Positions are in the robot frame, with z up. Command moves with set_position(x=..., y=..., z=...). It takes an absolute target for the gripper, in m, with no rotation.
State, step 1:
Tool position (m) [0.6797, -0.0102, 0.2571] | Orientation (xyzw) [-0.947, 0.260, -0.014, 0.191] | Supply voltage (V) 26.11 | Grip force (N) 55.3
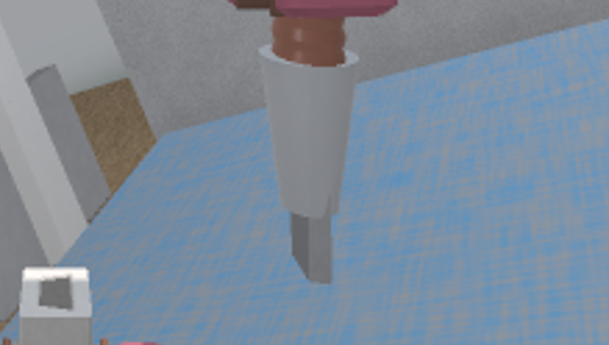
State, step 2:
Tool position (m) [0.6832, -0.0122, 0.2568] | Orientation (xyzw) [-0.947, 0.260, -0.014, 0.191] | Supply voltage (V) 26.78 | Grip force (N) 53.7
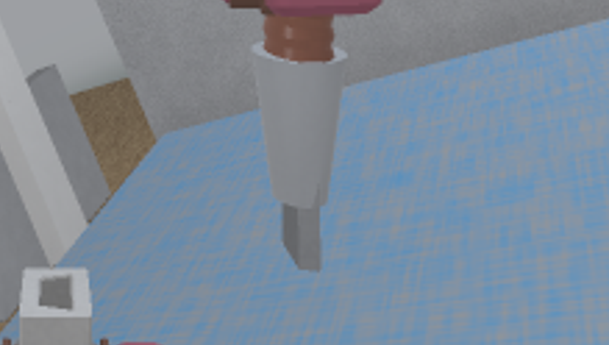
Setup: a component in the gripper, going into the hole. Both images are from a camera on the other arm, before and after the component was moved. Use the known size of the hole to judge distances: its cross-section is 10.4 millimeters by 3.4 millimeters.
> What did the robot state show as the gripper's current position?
[0.6832, -0.0122, 0.2568]
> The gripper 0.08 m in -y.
set_position(x=0.6832, y=-0.0922, z=0.2568)
